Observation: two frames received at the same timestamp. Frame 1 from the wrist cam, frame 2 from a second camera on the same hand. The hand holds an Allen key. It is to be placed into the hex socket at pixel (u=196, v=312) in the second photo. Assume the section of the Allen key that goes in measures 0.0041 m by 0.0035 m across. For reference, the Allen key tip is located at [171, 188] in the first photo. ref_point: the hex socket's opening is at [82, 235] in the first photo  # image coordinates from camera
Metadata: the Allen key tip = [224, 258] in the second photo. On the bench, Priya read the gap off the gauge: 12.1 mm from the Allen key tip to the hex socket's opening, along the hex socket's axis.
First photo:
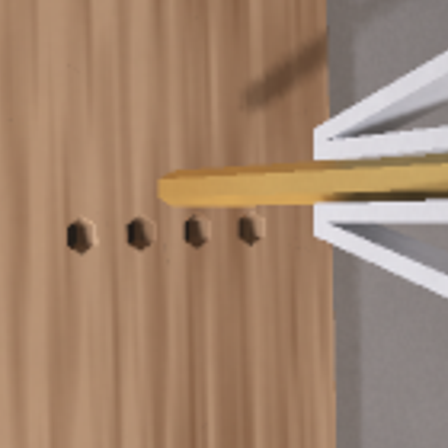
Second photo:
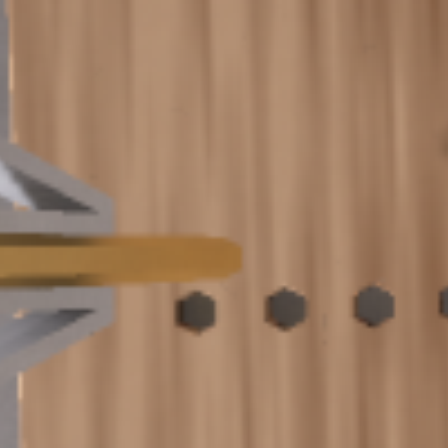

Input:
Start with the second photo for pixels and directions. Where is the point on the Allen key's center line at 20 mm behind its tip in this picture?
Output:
[148, 259]
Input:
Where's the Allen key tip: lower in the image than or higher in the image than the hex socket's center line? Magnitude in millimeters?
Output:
5.4 mm higher
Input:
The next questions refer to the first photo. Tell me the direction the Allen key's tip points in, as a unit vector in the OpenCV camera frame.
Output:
[-0.34, -0.01, 0.94]
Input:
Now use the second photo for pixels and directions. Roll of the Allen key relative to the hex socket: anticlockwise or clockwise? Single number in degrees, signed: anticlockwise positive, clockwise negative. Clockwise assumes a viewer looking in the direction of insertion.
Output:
-2
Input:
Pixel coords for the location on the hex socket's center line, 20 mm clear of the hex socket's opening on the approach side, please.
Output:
[158, 318]
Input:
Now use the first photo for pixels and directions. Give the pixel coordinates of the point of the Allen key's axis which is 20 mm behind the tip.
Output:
[262, 185]
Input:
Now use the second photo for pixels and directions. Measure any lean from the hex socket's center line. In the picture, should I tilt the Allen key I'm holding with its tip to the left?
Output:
Yes
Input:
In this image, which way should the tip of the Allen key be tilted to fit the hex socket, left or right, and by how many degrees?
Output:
Left, 9 degrees
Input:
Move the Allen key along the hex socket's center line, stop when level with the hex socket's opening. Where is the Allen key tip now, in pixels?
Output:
[243, 257]
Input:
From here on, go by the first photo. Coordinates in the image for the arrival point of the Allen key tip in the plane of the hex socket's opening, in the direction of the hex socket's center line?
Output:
[113, 190]
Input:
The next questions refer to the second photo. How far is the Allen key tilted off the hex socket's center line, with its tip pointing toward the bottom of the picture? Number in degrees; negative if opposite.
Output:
0
